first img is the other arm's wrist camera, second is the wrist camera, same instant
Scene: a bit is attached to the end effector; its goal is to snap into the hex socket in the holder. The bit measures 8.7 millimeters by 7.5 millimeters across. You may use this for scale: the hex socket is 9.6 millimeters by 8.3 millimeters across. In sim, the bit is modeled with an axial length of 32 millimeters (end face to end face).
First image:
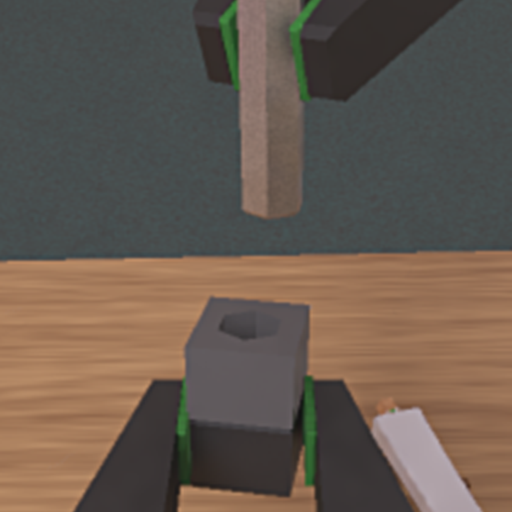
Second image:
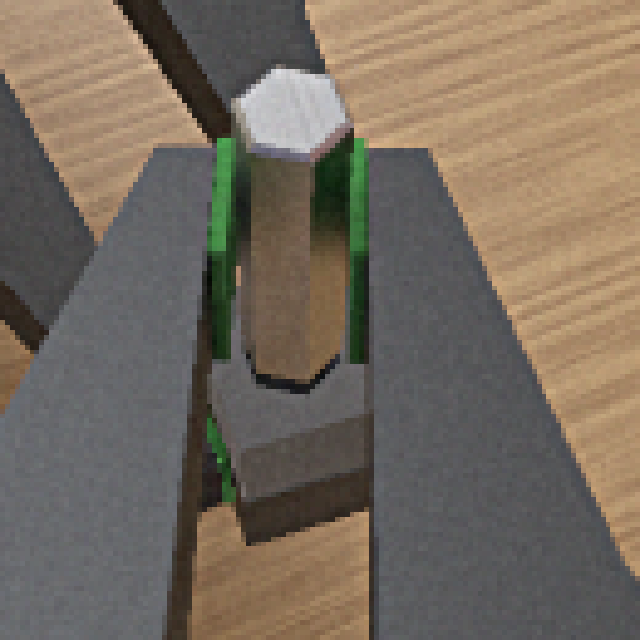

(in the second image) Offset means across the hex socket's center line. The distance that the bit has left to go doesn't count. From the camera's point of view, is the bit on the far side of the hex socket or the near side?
The near side

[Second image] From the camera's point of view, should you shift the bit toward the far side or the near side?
The far side
